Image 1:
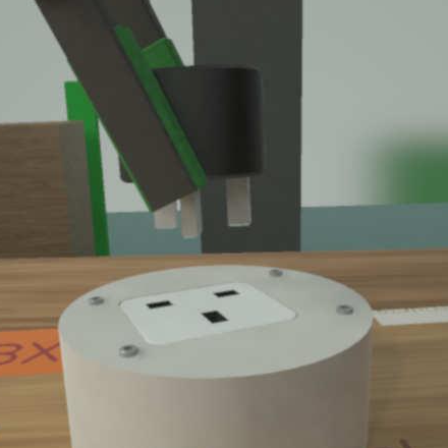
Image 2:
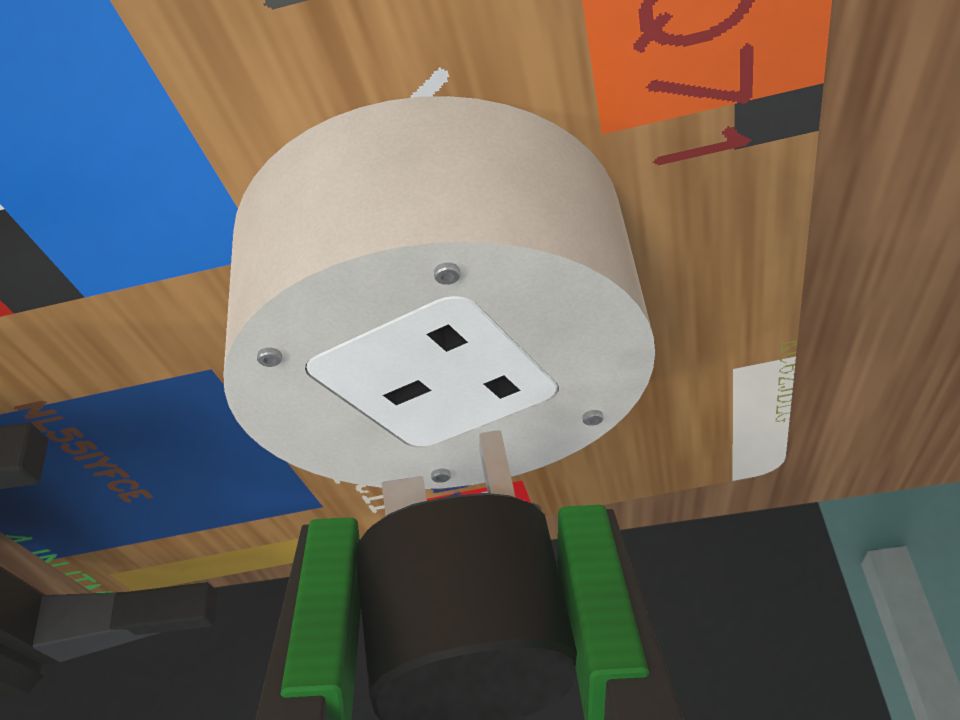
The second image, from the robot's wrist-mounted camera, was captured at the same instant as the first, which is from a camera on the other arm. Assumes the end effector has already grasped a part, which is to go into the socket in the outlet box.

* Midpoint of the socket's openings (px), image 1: (204, 308)
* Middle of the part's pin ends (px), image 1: (197, 231)
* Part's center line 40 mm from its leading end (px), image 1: (187, 83)
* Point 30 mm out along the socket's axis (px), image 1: (200, 207)
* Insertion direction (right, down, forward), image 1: [0.03, 0.96, 0.27]
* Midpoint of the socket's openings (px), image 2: (436, 380)
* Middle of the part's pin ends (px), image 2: (441, 476)
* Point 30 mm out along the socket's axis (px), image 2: (448, 509)
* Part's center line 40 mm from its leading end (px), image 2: (474, 680)
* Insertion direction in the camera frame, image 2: [-0.10, -0.81, 0.58]
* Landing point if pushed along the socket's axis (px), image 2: (432, 377)
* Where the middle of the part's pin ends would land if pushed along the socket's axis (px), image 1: (200, 309)
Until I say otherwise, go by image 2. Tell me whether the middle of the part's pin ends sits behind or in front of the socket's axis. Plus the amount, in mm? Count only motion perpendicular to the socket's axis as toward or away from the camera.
In front, 1.1 mm
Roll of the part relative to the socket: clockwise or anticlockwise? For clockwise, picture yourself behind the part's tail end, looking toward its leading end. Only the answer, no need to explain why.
Clockwise
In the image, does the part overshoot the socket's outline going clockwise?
Yes.
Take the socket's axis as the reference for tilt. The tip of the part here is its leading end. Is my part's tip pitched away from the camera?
Yes.
